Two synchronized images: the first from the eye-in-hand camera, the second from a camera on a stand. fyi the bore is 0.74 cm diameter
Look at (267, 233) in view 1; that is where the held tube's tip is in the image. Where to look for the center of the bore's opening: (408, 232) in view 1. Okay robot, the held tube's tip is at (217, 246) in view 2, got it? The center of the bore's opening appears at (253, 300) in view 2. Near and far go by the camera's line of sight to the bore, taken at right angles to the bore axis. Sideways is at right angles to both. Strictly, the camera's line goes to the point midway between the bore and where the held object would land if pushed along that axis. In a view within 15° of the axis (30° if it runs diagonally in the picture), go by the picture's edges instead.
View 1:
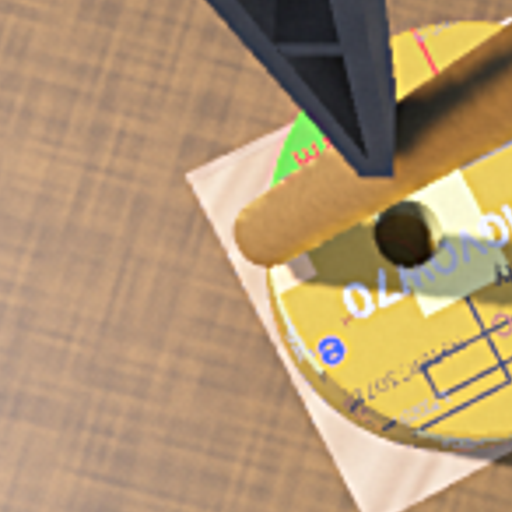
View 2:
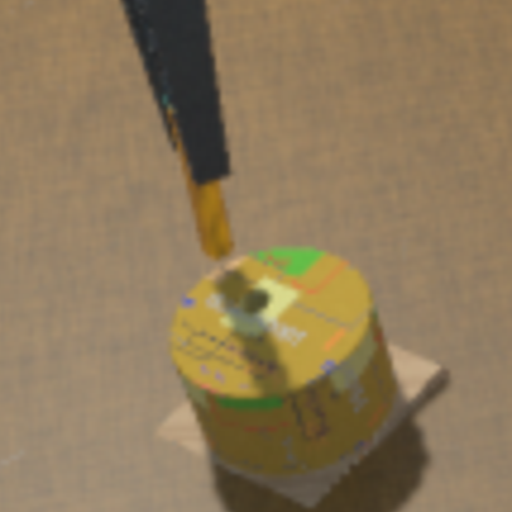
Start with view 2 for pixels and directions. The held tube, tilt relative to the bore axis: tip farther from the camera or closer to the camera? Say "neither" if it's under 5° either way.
farther
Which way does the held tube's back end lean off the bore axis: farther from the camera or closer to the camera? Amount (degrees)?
closer, 16.9°
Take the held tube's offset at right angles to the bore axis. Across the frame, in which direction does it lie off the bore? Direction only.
left
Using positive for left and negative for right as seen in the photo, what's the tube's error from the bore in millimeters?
+3.4 mm
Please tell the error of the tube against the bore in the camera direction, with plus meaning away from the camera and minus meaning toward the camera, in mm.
+14.6 mm
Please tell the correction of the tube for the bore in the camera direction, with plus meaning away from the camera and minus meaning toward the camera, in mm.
-14.6 mm
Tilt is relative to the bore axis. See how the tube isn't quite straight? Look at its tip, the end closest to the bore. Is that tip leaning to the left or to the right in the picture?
Left
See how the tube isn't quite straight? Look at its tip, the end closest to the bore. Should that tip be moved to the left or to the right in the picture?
Right
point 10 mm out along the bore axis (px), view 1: (417, 214)
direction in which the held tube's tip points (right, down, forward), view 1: [-0.42, 0.17, 0.89]
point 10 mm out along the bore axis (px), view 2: (243, 271)
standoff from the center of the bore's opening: 6.0 mm
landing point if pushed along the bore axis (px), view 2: (224, 263)
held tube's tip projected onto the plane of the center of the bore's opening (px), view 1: (266, 243)
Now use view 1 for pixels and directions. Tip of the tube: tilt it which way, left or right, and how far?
17.2° to the right
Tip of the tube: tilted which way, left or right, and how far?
17.2° to the left
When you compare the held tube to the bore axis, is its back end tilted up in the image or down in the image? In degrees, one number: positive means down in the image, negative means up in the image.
-1.1
